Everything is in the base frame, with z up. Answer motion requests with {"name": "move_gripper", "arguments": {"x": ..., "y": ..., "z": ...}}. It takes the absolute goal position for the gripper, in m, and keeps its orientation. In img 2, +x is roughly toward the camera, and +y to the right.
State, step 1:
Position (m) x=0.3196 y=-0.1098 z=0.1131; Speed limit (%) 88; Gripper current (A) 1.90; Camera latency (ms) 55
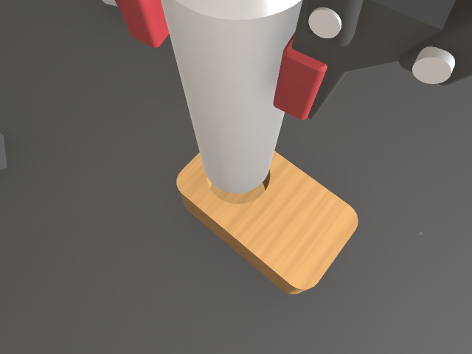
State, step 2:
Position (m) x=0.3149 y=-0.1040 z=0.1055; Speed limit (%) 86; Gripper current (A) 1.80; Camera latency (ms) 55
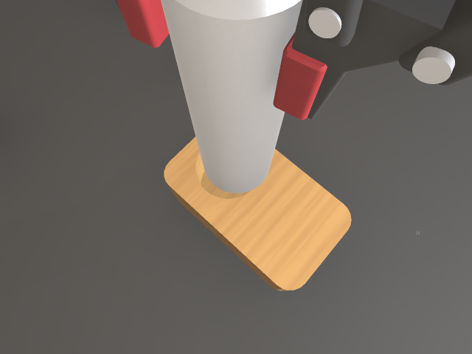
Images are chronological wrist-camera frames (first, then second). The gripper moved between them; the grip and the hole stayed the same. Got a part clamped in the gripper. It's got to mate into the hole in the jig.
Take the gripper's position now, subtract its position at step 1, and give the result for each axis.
x=-0.0047 y=0.0058 z=-0.0076
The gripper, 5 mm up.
{"name": "move_gripper", "arguments": {"x": 0.3149, "y": -0.1040, "z": 0.1105}}
